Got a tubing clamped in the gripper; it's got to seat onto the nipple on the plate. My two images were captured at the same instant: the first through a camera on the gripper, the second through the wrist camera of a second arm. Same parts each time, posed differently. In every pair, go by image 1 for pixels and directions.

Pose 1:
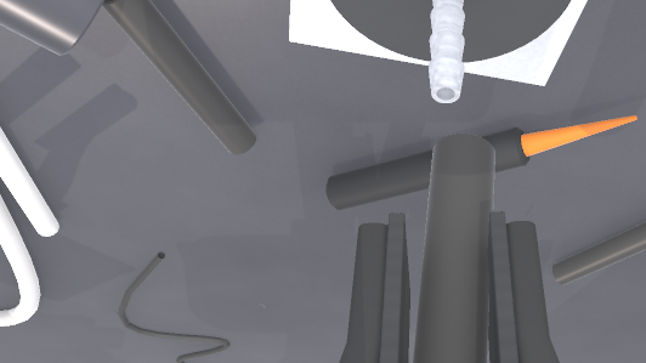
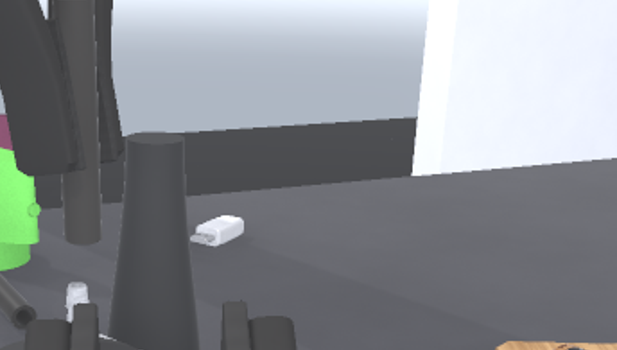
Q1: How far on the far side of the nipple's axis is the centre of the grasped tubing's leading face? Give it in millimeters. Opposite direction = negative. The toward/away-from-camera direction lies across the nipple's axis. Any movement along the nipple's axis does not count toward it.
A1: 0
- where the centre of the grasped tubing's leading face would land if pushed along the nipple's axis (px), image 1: (464, 93)

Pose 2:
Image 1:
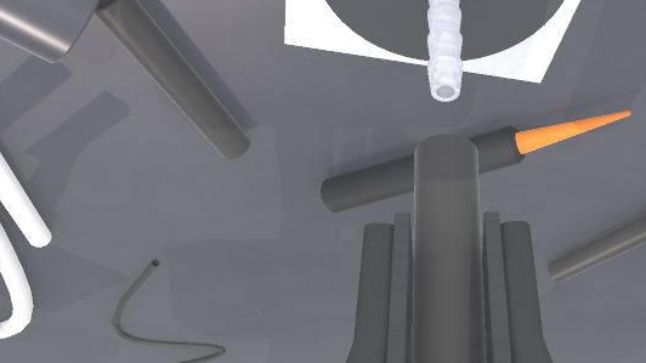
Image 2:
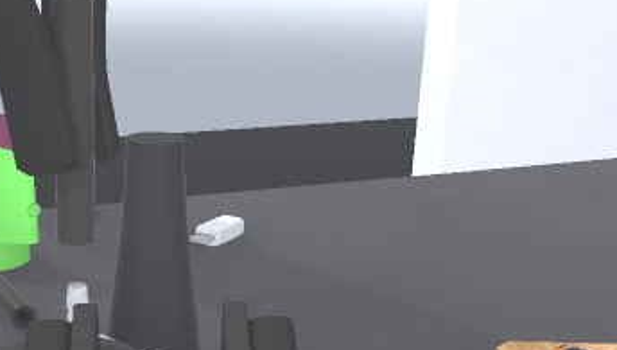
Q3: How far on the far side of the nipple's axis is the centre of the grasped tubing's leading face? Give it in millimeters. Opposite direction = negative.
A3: 0
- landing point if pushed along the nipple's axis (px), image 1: (445, 92)

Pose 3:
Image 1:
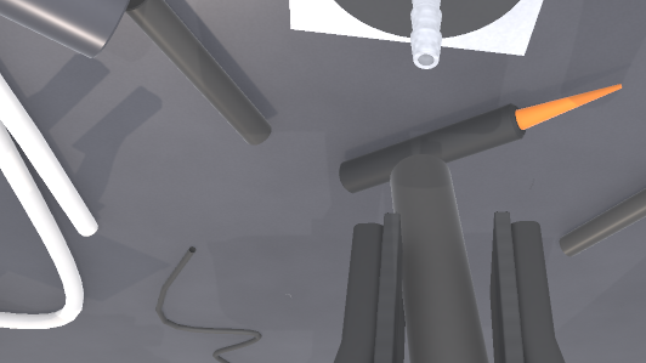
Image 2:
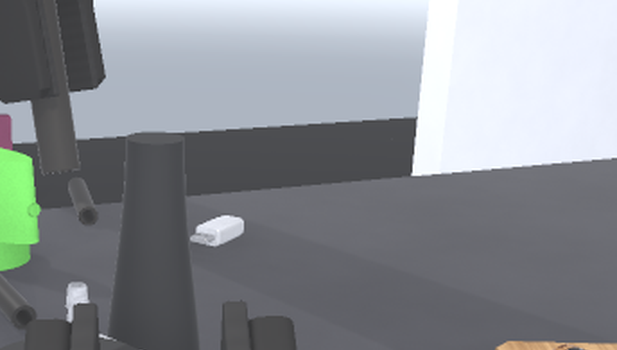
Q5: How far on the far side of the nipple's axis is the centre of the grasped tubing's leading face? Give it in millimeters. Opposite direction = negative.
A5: -4
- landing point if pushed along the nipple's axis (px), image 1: (421, 44)

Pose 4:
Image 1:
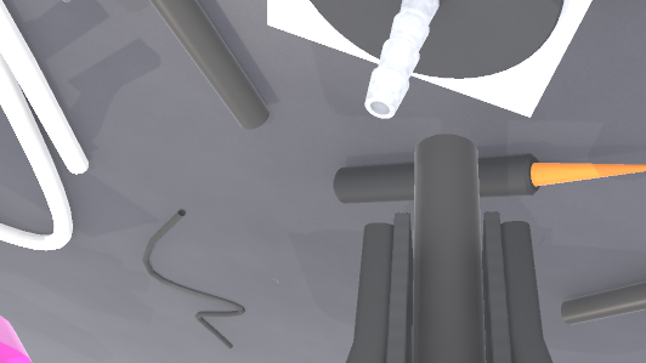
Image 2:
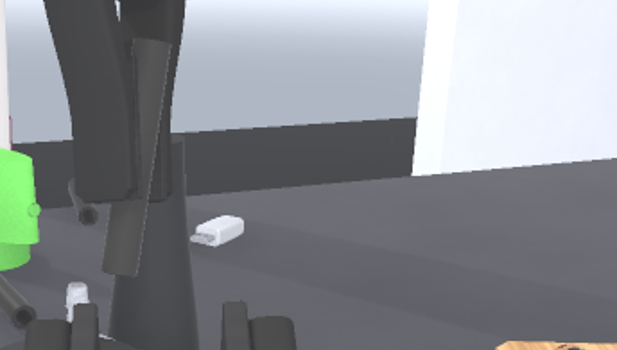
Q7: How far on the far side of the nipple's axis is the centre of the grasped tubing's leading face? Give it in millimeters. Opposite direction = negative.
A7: 3
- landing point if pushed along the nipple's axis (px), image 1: (448, 145)
